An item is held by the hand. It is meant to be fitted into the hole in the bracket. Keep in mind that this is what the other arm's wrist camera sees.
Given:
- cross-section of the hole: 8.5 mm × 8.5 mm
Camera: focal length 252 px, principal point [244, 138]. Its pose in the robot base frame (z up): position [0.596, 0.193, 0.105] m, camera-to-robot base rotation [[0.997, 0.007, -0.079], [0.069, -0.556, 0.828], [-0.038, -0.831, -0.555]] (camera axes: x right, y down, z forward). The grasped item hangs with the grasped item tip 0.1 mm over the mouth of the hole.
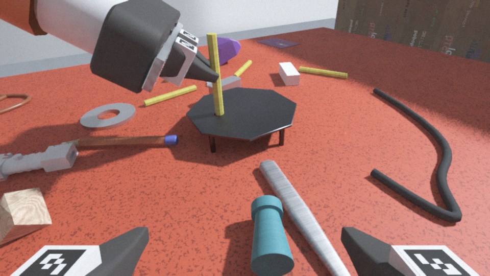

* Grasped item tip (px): [219, 113]
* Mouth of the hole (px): [218, 114]
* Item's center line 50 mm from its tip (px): [214, 63]
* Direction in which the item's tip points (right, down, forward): [0.04, 0.83, 0.55]
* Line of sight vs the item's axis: 62.2°
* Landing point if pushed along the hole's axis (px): [219, 113]
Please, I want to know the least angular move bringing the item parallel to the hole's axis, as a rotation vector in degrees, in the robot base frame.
[0, 0, 0]
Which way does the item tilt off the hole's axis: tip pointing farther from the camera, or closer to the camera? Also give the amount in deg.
0.0°
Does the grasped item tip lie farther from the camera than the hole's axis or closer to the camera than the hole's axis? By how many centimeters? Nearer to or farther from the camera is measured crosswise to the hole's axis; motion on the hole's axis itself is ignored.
0.0 cm
